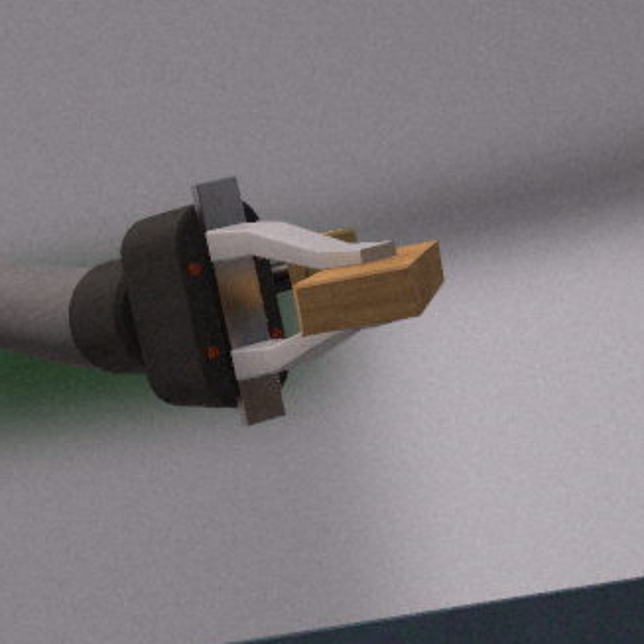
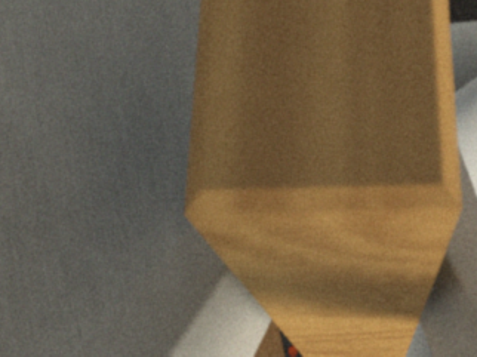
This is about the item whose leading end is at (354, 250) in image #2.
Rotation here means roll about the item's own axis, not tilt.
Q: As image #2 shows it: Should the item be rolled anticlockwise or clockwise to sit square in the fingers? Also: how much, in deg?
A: clockwise, 1 deg
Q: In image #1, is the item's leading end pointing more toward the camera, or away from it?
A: toward
